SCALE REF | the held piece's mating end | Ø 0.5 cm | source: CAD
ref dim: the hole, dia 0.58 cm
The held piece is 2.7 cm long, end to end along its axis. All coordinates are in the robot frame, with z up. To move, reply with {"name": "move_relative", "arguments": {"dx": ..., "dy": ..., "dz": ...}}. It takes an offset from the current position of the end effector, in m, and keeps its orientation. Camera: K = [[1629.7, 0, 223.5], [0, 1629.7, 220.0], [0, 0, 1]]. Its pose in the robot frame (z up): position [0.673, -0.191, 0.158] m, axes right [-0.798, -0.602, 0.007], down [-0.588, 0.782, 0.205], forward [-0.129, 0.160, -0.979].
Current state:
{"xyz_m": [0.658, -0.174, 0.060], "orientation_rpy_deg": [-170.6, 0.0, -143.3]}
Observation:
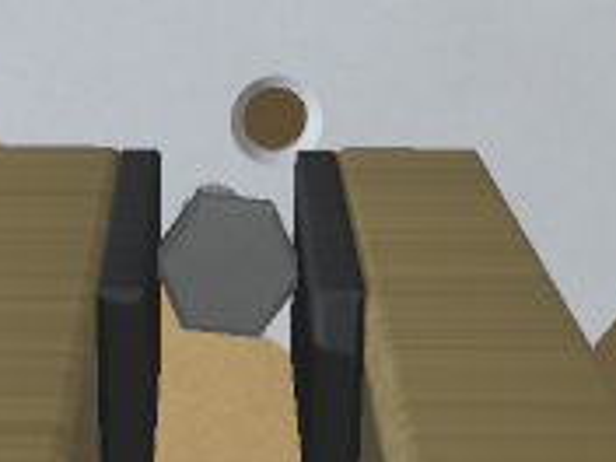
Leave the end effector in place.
{"name": "move_relative", "arguments": {"dx": 0.000, "dy": 0.000, "dz": 0.000}}
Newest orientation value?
[-170.6, 0.0, -143.3]
